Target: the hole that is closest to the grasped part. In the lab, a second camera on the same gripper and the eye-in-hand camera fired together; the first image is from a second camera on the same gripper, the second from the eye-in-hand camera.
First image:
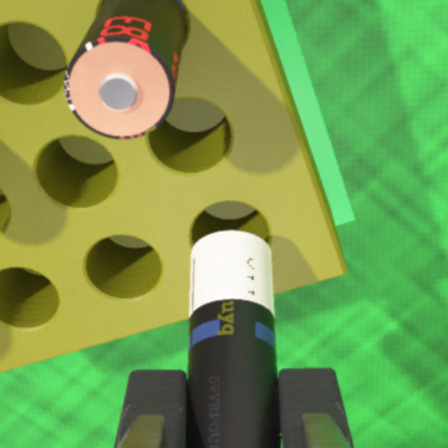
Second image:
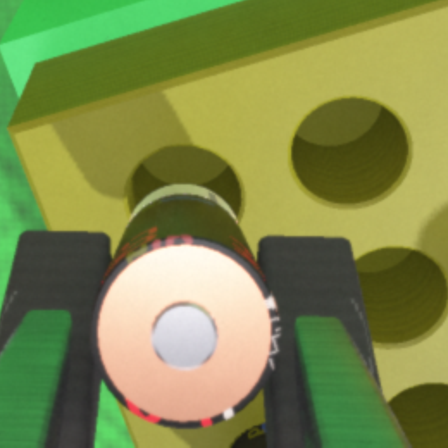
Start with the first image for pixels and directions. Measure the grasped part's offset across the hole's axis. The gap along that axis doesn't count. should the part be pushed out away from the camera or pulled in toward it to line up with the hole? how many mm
pushed out away from the camera, 1.7 mm

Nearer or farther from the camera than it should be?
nearer

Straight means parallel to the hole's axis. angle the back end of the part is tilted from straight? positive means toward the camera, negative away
-21.8°

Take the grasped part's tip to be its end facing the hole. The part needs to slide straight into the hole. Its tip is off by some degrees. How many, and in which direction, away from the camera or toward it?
21.8 degrees, toward the camera.

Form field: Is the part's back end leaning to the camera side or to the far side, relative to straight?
The back end leans 21.8° to the far side.
